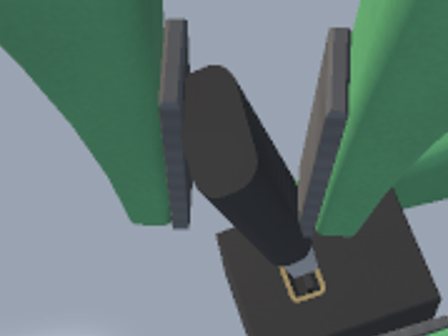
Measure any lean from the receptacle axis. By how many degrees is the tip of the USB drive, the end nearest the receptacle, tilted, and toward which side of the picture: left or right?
11° to the right
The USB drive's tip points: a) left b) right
b
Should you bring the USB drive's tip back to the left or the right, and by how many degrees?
The left, 11°
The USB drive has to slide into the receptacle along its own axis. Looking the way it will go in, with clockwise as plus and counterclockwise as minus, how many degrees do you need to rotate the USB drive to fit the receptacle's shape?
-5°
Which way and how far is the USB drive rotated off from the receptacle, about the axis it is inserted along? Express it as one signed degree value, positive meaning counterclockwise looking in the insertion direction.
-5°
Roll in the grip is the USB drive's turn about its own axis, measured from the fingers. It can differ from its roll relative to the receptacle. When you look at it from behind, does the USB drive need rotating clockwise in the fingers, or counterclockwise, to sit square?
clockwise
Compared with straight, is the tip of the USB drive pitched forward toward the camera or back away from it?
The tip is pitched back away from the camera.
